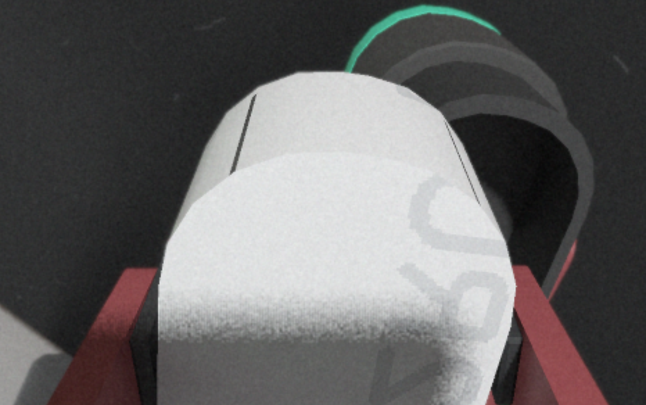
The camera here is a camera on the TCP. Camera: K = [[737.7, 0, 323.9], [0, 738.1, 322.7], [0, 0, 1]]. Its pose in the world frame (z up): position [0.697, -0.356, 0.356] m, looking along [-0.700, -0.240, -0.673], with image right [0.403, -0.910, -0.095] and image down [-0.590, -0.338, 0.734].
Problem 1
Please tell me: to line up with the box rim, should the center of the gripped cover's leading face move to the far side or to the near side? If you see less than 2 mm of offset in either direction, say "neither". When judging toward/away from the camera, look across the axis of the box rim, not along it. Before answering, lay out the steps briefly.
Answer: Leading end at (327, 247), box rim at (470, 239)
Gap along the axis ≈ 8.3 mm
Pushed straight on, it lands at (325, 224)
Its miss has a component of 55.0 px to the near side
Scale that way ≈ 5.87 px/mm
Offset = 55.0 / 5.87 = 9.4 mm
=> Far side

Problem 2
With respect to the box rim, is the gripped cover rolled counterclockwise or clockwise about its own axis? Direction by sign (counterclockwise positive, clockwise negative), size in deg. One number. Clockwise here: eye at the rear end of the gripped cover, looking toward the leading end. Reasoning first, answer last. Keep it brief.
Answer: Across its leading end, its midline runs from (196, 231) to (455, 263)
Matched to the box rim, that would run from (197, 218) to (451, 275)
So it's rolled about 6° counterclockwise
=> 6

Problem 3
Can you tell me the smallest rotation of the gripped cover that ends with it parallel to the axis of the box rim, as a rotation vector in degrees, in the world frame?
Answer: [1, 2, 0]

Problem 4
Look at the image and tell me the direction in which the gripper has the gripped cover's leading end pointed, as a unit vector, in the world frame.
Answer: [-0.26, -0.02, -0.97]

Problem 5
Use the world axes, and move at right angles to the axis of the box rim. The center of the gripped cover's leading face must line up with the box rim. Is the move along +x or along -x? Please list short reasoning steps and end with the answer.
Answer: Move right ≈ 20.8 mm, along [0.63, -0.75, -0.20]
Move to the far side ≈ 9.4 mm, along [-0.71, -0.66, 0.22]
x: 20.8 × 0.63 + 9.4 × -0.71 = 6.4 mm
=> +x

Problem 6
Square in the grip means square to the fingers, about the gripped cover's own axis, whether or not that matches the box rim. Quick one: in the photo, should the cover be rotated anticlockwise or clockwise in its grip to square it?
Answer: It should be rotated anticlockwise in its grip.

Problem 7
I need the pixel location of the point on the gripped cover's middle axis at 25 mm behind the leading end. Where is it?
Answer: (327, 348)

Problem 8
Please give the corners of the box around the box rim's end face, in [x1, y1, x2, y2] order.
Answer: [356, 95, 593, 356]

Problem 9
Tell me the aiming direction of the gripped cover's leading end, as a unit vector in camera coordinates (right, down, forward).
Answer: [0.00, -0.55, 0.84]
